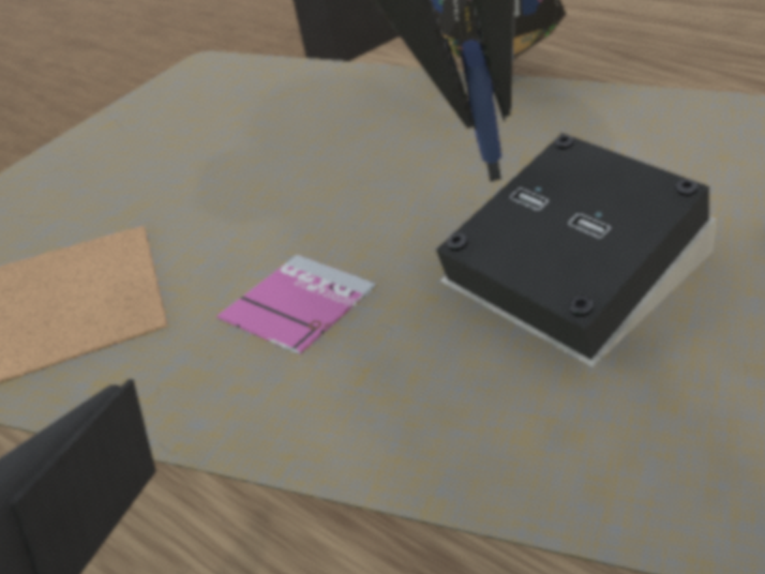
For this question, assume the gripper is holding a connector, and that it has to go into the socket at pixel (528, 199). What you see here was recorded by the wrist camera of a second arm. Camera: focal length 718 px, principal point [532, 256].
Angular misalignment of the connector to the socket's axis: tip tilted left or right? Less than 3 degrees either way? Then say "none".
left
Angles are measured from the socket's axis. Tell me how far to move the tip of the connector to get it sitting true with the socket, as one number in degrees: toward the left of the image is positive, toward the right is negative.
-4.3°
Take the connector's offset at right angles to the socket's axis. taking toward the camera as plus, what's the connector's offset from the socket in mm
-17 mm
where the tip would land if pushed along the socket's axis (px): [493, 175]
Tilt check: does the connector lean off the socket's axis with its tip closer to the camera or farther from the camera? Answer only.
farther
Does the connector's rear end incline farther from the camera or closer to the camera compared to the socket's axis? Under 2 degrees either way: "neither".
closer
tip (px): [492, 169]
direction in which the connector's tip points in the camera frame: [0.07, 0.61, 0.79]
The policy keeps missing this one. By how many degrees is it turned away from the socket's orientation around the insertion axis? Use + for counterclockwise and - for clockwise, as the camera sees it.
-37.9°
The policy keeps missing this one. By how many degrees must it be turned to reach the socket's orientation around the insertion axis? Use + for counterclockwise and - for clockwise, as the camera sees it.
37.9°
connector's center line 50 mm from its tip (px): [473, 54]
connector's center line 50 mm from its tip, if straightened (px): [459, 47]
